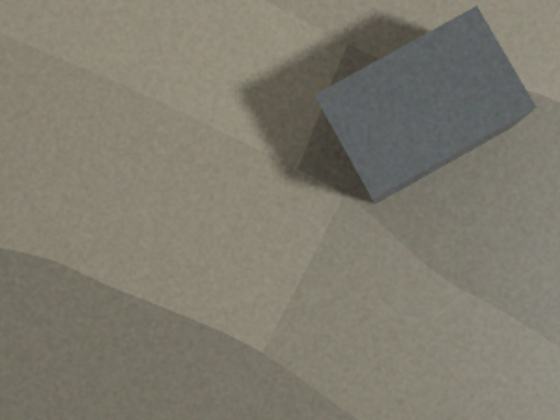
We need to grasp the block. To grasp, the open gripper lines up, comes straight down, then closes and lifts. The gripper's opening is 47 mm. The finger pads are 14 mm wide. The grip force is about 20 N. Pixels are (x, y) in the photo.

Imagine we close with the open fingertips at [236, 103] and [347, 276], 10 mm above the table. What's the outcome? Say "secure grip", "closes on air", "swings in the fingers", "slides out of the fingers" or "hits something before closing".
closes on air
